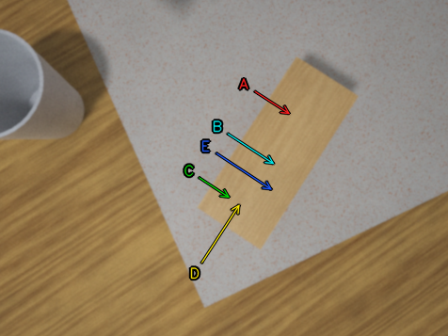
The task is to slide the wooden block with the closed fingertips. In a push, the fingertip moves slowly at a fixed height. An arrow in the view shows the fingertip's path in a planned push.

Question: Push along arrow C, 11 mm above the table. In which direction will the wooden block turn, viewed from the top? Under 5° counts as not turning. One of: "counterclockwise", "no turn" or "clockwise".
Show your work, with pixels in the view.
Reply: The push goes from [199, 177] to [228, 197].
In the view, it goes mostly right.
The center of mass is at [270, 155]. Projected to the push's height, it's at [266, 158].
The push's line passes below the center of mass.
Pushing right, below the center of mass, turns it counterclockwise.
Answer: counterclockwise
